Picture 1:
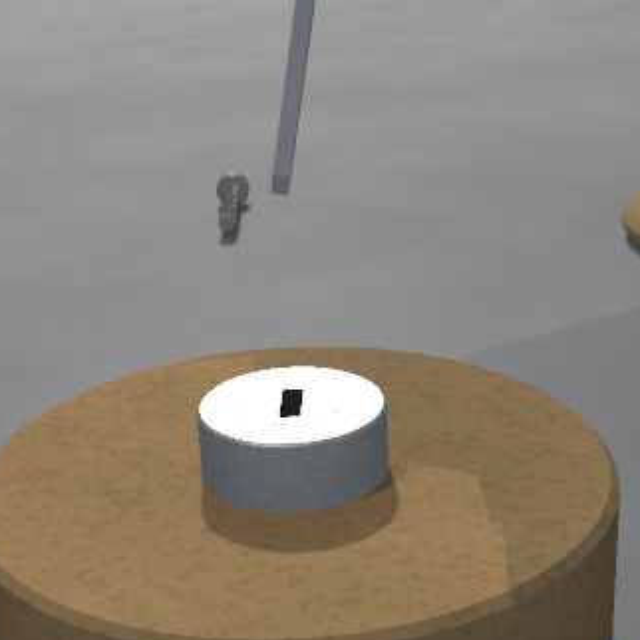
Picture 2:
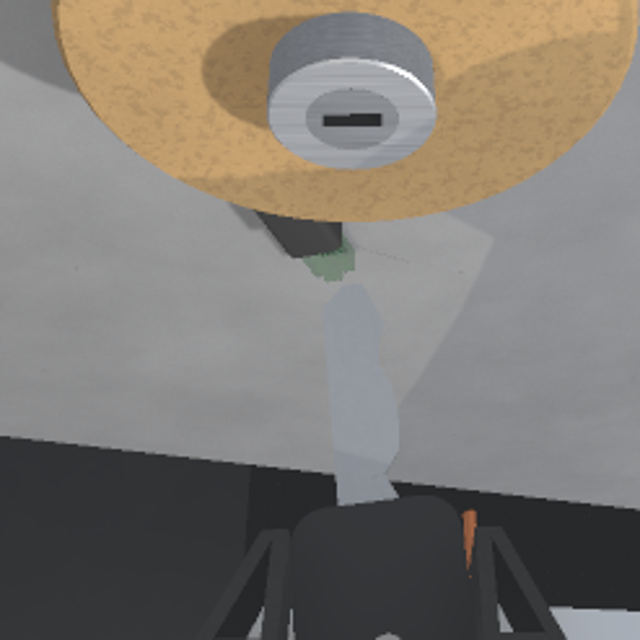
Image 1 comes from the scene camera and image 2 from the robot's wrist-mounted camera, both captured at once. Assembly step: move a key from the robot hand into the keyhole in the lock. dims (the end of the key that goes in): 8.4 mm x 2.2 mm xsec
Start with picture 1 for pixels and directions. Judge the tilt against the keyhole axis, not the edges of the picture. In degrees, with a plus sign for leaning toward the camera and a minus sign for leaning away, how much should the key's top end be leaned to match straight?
+4°
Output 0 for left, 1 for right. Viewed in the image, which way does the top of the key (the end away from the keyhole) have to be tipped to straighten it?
0
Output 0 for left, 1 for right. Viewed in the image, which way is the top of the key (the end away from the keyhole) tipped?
1
